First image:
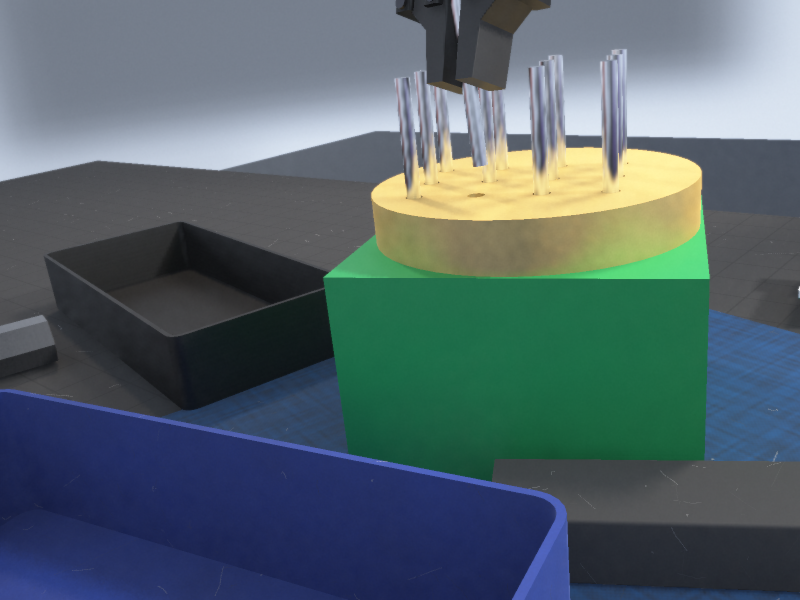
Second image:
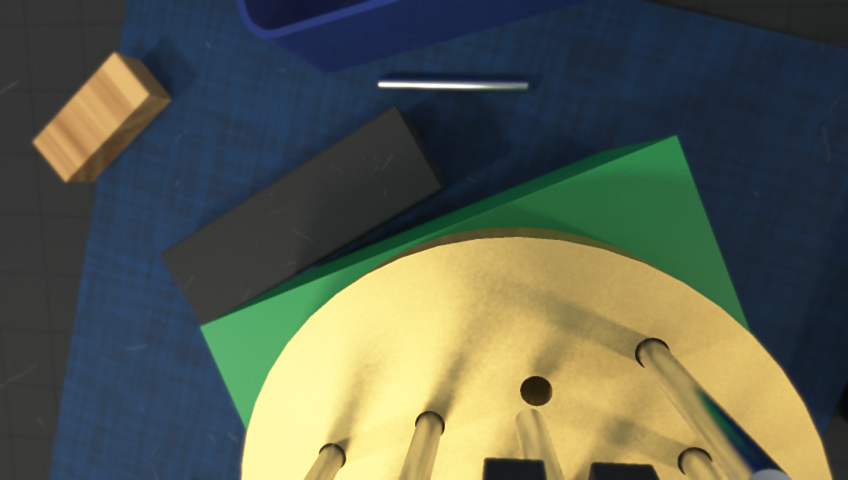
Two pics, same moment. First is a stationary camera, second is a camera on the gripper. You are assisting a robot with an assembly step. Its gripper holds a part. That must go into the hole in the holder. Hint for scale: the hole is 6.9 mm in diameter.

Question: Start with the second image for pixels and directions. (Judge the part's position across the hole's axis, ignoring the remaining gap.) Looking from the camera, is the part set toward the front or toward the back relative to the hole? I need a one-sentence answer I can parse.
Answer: It is set toward the back.
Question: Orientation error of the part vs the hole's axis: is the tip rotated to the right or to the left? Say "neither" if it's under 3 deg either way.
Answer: left
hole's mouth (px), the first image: (476, 195)
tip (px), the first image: (480, 165)
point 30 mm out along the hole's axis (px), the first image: (470, 116)
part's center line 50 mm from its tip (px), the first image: (462, 29)
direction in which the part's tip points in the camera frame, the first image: [0.16, 0.94, 0.29]
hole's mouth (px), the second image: (536, 391)
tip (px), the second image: (529, 422)
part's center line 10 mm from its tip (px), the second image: (537, 450)
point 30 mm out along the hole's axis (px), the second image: (549, 471)
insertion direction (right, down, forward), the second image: [0.15, -0.13, 0.98]
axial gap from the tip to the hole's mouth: 11.5 mm
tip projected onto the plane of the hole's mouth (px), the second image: (526, 396)
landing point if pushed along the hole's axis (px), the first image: (482, 194)
